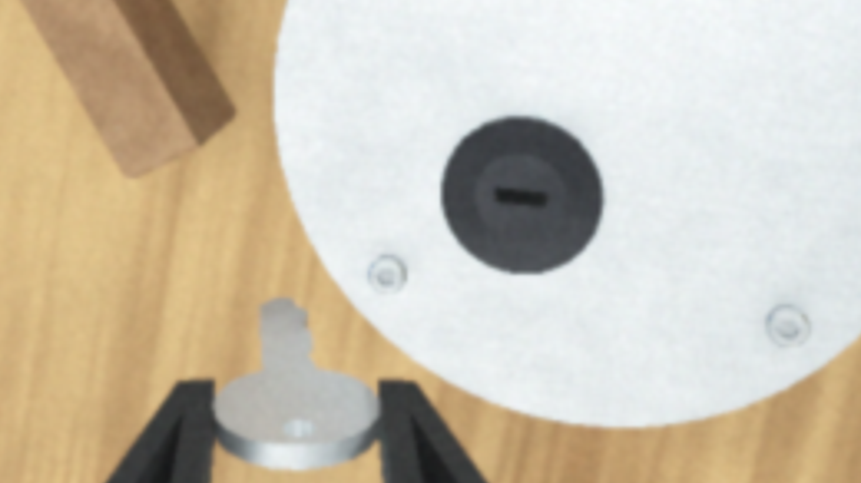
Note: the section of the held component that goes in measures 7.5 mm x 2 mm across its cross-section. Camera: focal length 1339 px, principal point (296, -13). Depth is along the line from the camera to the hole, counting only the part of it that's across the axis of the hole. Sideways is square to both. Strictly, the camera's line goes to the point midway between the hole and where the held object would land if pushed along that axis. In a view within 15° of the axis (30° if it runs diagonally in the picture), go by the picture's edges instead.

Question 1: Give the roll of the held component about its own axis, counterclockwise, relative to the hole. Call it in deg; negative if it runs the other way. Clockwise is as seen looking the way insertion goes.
3
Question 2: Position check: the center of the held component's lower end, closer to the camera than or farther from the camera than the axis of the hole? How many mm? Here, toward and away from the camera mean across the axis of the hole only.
farther, 28.9 mm
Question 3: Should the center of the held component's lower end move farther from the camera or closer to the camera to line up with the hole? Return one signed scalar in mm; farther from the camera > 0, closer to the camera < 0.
-28.9
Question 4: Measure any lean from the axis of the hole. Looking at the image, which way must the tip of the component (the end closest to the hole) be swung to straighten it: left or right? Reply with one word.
right
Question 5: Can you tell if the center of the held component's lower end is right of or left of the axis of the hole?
left
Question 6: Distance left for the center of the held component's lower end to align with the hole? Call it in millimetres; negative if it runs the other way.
-24.4
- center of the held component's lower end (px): (283, 303)
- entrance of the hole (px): (520, 197)
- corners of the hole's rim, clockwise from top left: (494, 187), (547, 193), (546, 207), (493, 201)
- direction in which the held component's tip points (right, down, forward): [-0.05, -0.16, 0.99]
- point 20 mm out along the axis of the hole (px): (509, 240)
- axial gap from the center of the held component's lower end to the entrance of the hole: 9.0 mm
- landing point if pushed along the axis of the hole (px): (298, 282)
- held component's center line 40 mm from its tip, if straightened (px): (202, 423)
